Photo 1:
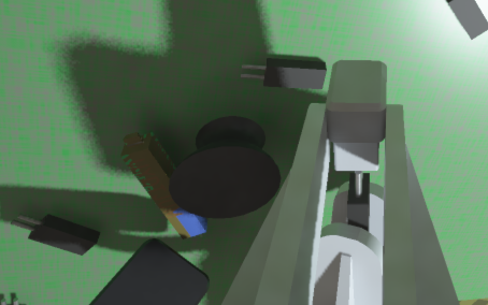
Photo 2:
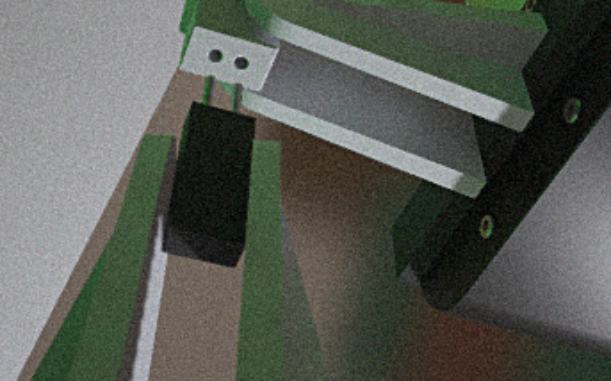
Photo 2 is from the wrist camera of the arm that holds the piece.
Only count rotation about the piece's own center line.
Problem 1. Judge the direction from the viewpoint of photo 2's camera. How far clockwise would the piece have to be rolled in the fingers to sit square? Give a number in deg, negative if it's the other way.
-15
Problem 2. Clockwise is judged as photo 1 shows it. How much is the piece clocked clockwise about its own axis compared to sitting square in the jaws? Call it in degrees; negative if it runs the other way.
-15
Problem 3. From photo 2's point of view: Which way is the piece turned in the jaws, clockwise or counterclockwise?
clockwise
